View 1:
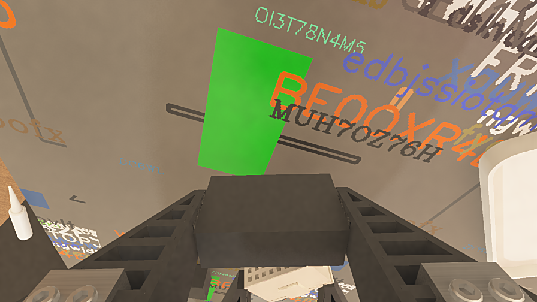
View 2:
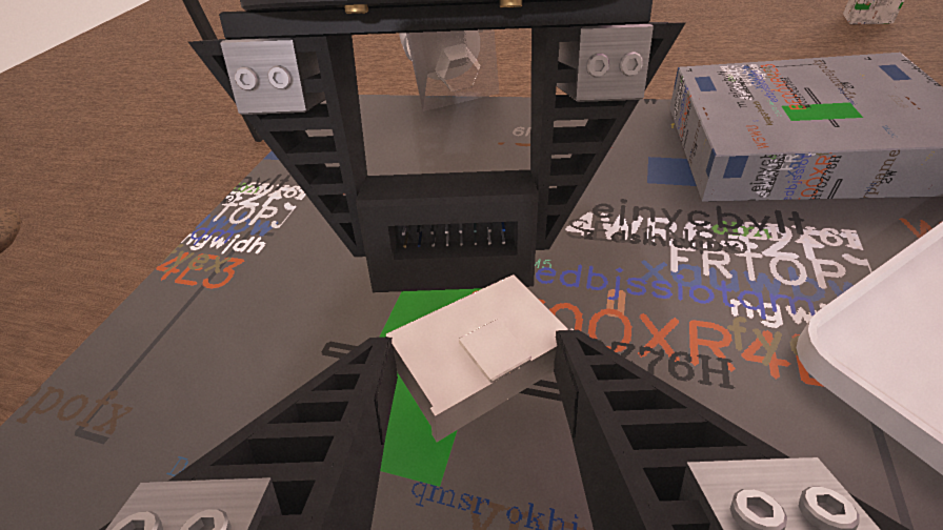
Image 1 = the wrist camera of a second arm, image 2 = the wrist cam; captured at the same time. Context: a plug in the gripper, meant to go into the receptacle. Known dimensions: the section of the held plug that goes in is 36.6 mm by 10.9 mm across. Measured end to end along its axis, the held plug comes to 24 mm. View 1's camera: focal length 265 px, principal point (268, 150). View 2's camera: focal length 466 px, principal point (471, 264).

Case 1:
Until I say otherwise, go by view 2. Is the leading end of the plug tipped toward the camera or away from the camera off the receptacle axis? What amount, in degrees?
Toward, 10 deg
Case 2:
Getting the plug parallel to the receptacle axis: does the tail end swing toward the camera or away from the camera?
Toward
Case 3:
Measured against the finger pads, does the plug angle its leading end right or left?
Left
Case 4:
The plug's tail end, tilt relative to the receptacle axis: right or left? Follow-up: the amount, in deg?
Right, 33 deg
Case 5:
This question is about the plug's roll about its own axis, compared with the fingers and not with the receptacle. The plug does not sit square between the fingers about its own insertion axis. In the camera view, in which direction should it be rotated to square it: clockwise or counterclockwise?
Counterclockwise
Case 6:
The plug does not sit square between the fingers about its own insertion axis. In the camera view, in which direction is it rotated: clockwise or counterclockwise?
Clockwise
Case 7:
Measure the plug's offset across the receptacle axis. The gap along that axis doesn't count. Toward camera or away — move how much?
7.0 mm toward the camera.
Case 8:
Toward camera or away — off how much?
7.0 mm away from the camera.
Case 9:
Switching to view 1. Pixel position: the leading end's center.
(274, 265)
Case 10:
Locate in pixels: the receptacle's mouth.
(274, 240)
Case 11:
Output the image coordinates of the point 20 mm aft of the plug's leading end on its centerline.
(295, 279)
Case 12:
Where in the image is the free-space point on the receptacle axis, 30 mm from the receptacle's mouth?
(275, 285)
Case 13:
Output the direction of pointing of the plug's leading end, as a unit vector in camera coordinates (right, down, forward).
[-0.54, -0.61, -0.58]
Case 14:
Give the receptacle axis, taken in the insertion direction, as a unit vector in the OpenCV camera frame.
[-0.02, -0.86, -0.51]
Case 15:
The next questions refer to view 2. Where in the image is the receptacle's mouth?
(453, 240)
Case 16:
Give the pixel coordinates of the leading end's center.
(453, 316)
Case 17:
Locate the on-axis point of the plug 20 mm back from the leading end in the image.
(499, 373)
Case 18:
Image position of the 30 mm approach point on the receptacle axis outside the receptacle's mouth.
(452, 304)
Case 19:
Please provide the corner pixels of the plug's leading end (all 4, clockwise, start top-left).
(385, 333), (512, 274), (509, 301), (390, 360)
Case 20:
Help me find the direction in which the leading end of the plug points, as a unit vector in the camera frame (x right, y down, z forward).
[-0.55, -0.59, 0.59]
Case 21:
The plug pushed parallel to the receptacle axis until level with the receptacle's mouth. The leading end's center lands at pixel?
(454, 261)
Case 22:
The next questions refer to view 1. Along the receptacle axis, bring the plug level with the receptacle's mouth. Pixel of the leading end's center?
(274, 227)
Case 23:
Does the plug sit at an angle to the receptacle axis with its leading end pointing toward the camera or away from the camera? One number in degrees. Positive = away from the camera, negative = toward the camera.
-13
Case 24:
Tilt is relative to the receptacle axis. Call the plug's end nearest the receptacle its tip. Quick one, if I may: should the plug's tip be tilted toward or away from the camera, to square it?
Away
